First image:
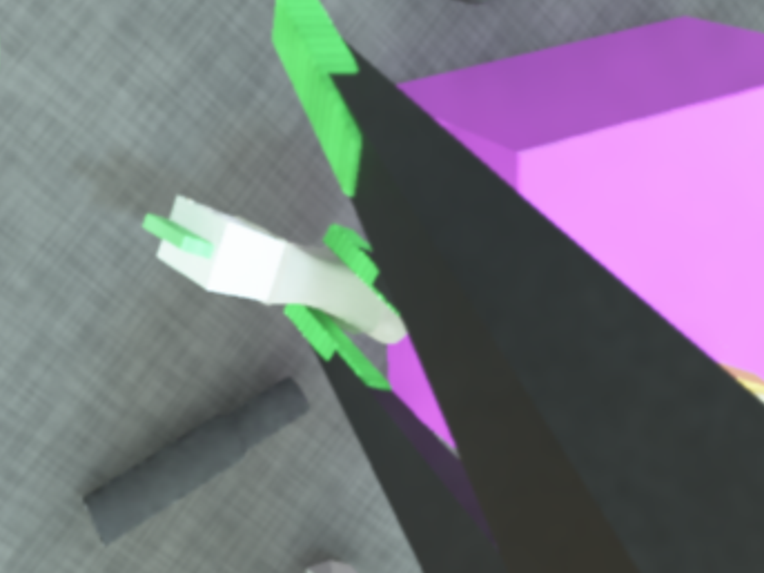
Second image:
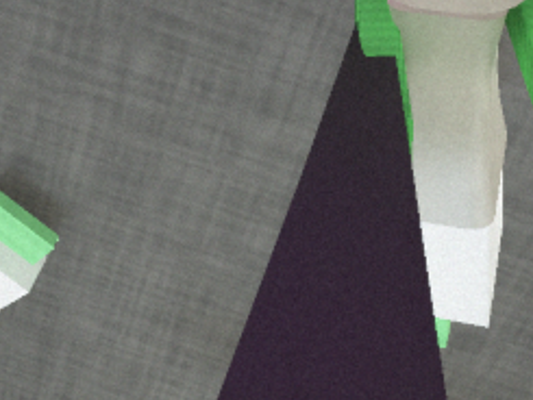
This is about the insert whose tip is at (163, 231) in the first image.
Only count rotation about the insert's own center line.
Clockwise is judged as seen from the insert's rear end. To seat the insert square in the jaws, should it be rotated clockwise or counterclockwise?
counterclockwise
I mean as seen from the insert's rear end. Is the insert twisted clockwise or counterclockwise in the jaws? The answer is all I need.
clockwise
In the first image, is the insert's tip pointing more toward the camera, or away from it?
toward
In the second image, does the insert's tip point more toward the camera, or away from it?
away
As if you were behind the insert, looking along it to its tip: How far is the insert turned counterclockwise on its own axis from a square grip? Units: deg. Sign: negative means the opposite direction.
-15.0
